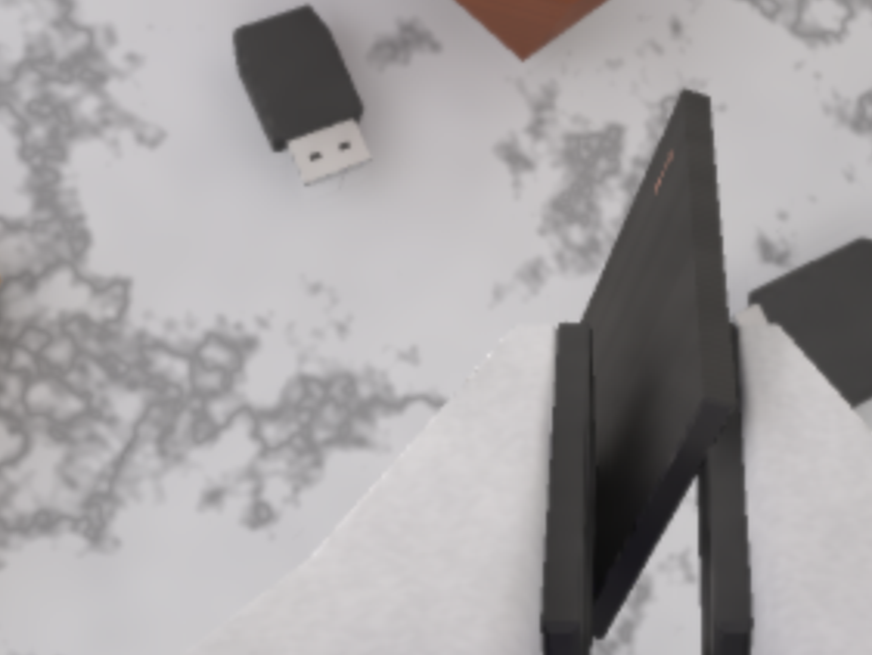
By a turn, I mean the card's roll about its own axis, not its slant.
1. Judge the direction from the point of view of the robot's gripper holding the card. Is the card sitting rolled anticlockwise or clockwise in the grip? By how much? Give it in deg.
20 degrees clockwise
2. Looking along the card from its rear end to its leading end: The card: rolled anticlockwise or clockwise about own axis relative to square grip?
Clockwise
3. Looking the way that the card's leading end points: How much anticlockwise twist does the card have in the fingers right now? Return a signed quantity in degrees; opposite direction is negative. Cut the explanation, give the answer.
-20
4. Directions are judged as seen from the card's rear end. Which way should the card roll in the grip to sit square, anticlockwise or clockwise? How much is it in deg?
20 degrees anticlockwise
